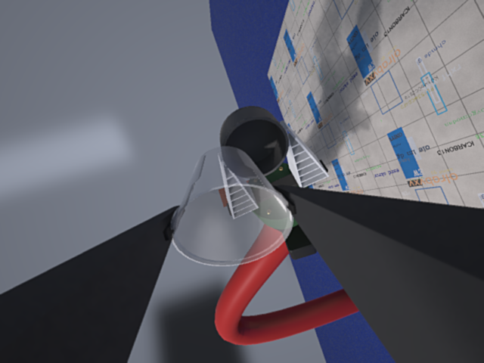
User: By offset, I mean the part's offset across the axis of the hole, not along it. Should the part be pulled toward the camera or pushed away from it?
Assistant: pulled
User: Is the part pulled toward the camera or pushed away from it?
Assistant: pushed
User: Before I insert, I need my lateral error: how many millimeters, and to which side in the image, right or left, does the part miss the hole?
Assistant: 26 mm, left
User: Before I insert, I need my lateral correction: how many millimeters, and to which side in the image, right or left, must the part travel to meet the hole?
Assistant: 26 mm, right
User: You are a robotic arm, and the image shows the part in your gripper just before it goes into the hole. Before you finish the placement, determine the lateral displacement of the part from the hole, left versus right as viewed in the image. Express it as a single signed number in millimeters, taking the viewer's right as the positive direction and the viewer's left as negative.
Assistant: -26 mm
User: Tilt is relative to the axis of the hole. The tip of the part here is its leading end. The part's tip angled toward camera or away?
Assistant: toward
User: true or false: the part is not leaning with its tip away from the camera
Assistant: true
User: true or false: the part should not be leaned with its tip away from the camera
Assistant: false
